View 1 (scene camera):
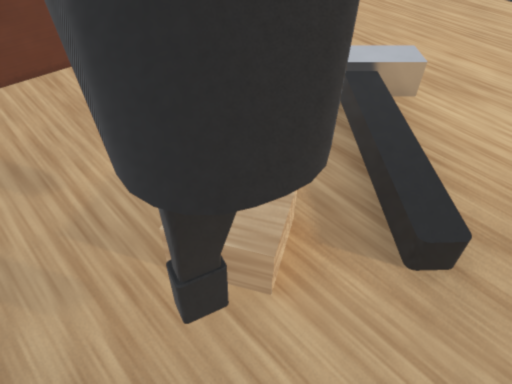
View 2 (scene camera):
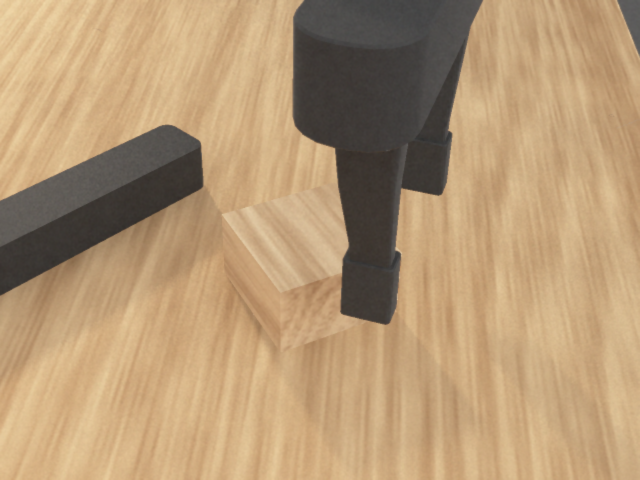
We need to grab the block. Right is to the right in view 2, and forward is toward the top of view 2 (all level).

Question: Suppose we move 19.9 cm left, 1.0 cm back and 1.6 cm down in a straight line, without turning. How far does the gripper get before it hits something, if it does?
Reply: About 2.4 cm
